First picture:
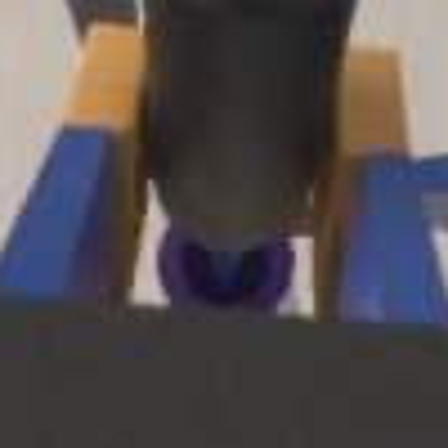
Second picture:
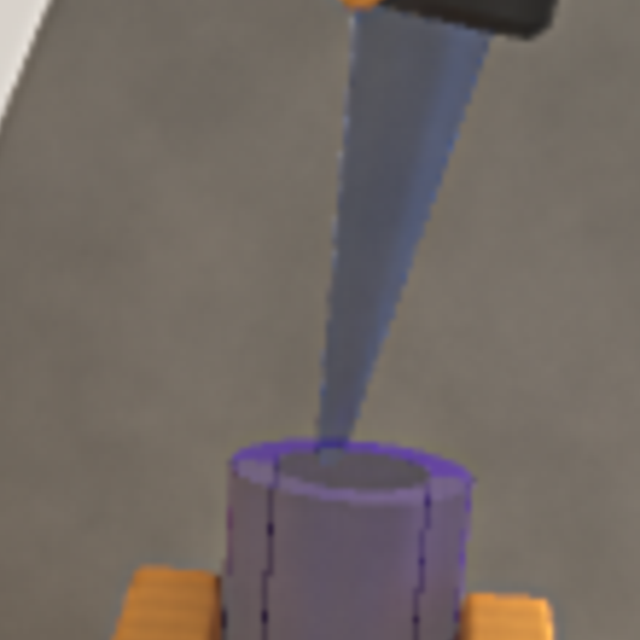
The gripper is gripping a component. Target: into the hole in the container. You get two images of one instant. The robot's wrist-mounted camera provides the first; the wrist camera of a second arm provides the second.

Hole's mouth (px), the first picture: (225, 260)
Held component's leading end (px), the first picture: (225, 274)
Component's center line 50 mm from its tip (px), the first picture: (242, 71)
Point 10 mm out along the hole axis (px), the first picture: (223, 241)
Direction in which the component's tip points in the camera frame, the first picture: [-0.10, 0.48, 0.87]
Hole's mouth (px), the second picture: (352, 469)
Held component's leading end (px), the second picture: (327, 462)
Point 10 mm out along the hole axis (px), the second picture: (365, 316)
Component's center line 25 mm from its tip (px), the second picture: (412, 70)
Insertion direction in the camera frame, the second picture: [-0.09, 0.95, 0.31]
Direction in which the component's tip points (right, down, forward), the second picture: [-0.23, 0.91, 0.36]
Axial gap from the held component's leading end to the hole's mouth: 0 mm
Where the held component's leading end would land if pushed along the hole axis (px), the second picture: (326, 466)
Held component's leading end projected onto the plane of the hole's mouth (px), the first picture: (225, 274)
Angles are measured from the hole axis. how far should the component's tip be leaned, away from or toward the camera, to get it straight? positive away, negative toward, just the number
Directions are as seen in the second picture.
-3°
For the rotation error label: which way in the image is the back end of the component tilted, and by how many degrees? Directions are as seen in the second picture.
Right, 8°
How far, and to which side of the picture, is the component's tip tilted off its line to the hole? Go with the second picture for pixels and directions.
8° to the left
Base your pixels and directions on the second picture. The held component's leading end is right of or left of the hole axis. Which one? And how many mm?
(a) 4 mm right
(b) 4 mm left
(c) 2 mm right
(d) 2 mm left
d
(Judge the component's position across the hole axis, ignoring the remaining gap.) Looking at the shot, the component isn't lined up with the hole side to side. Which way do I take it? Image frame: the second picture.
Right
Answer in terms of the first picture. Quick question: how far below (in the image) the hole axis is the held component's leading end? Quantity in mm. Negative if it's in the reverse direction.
2
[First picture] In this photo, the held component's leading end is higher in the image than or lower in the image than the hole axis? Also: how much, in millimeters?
Lower, 2 mm
